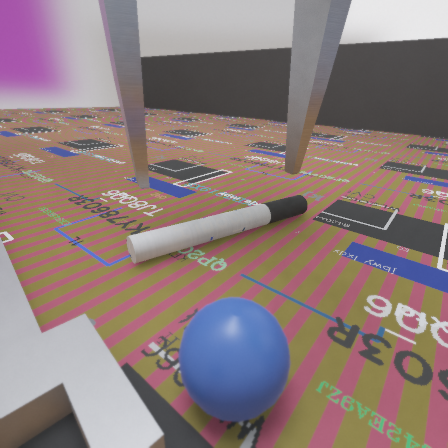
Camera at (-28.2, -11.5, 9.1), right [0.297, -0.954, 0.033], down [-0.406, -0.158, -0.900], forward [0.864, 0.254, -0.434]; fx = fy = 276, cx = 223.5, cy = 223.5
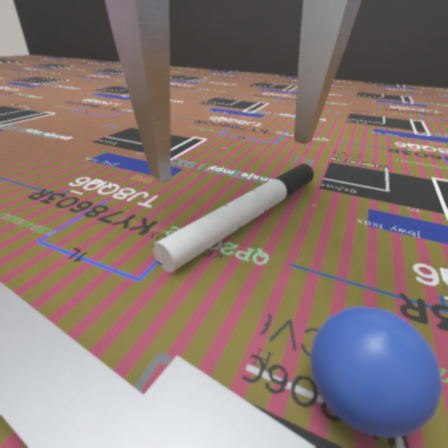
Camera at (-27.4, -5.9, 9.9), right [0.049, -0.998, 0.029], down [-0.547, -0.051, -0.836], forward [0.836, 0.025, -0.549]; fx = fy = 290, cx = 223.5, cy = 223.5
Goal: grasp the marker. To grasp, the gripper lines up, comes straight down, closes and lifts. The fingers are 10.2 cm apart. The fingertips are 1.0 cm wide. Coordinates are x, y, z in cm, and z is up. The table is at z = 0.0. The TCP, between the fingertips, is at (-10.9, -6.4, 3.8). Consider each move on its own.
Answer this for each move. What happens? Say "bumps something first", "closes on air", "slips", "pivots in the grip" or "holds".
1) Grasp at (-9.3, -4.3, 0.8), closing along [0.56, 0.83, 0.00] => holds
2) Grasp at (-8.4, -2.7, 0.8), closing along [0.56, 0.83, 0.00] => bumps something first
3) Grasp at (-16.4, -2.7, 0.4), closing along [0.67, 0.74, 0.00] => holds
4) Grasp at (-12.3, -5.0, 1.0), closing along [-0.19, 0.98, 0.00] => slips
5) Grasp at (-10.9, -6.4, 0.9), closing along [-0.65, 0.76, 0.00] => bumps something first
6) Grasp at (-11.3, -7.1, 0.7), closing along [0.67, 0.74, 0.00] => holds
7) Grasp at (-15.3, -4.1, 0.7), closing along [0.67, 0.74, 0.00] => holds
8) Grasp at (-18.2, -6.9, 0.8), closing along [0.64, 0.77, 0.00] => bumps something first
